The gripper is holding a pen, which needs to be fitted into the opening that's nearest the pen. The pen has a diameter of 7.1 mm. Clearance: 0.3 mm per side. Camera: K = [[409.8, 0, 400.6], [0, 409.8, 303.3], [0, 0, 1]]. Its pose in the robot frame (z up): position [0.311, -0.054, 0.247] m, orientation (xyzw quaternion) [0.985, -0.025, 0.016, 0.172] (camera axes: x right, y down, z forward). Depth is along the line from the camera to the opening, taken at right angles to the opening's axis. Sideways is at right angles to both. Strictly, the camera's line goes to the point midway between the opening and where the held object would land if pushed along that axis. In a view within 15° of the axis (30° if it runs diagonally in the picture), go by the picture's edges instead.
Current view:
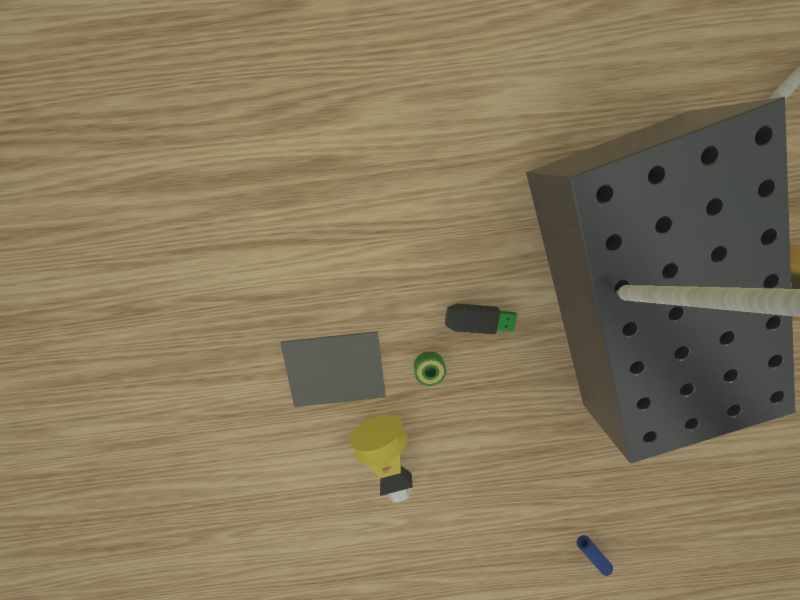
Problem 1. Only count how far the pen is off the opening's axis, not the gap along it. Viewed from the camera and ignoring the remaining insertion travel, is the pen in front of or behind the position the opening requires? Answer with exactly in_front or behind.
in_front
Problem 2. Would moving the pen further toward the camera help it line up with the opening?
No
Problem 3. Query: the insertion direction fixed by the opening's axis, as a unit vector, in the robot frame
[0.00, 0.00, -1.00]
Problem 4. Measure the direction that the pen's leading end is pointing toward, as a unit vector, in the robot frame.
[0.05, -0.29, -0.96]
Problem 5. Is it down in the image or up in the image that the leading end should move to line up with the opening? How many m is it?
0.003 m up
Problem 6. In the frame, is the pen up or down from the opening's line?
It's down from the line in the frame.
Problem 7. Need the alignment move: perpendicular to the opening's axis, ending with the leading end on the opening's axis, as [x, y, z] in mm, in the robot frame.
[3.7, 1.6, 0.0]
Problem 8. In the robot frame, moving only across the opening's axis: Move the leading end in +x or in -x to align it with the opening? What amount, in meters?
0.004 m +x
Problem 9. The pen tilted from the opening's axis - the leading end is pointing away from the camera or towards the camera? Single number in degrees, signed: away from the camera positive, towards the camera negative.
11
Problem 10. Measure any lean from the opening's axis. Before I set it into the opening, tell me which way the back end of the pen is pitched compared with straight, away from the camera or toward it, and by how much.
Toward the camera by 11°
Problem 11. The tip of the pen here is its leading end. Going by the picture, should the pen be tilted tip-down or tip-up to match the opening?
tip-up
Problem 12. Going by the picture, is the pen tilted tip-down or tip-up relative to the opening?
tip-down
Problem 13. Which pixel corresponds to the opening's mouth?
[622, 287]
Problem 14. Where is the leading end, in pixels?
[616, 292]
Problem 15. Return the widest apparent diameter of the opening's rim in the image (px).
17
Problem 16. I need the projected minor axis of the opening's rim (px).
14
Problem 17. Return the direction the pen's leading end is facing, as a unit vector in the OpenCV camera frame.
[0.03, -0.06, 1.00]
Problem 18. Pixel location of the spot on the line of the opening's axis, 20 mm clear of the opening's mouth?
[647, 301]
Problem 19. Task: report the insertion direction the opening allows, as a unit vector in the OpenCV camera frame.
[-0.04, -0.34, 0.94]
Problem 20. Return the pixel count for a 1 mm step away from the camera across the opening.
1.8
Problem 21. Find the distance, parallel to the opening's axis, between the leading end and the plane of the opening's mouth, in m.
0.001 m
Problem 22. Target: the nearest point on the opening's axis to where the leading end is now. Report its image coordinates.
[624, 288]
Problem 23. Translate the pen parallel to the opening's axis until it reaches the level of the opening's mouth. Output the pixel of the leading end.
[614, 291]
